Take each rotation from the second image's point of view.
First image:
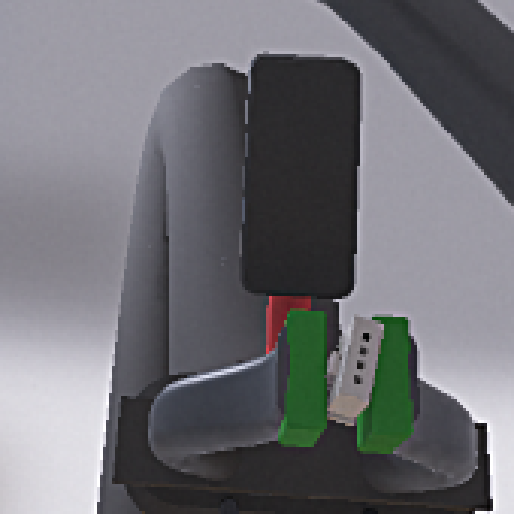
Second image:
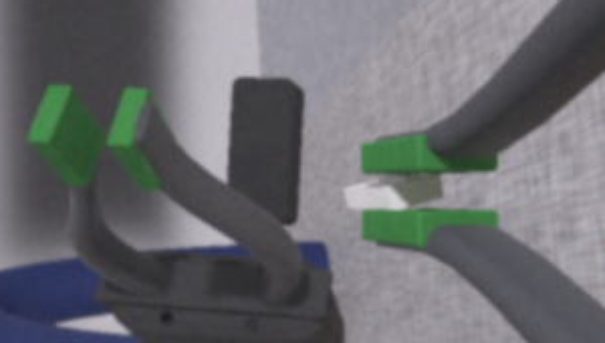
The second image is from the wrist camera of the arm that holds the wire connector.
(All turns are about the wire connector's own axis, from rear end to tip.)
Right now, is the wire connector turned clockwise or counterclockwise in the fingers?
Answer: counterclockwise

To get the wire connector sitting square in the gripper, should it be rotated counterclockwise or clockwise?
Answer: clockwise
